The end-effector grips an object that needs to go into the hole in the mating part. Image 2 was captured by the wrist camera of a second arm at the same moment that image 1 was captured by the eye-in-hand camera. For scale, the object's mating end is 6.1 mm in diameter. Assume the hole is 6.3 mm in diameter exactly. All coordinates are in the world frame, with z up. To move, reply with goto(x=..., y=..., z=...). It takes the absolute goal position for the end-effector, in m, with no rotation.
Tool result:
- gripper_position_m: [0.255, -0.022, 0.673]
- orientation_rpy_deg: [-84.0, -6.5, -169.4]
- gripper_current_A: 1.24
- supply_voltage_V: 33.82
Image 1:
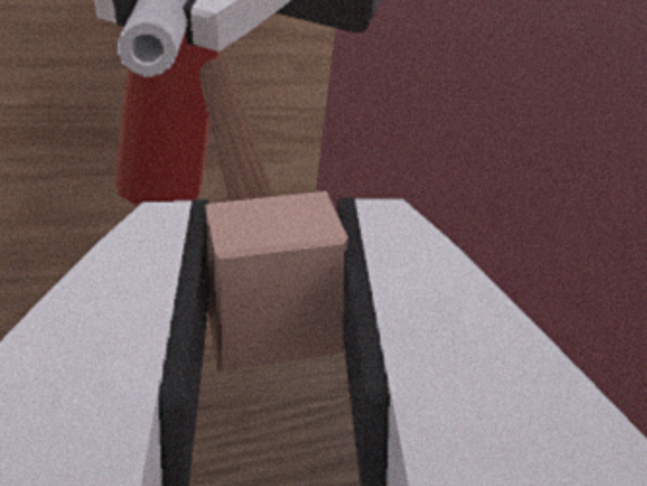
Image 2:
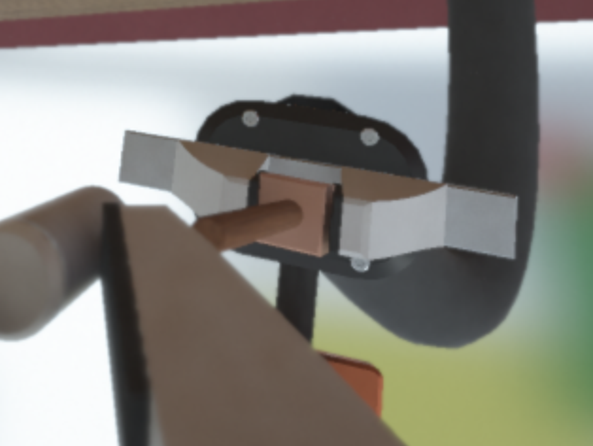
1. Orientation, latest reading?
[-84.0, -6.5, -169.4]

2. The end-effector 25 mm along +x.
goto(x=0.280, y=-0.022, z=0.673)
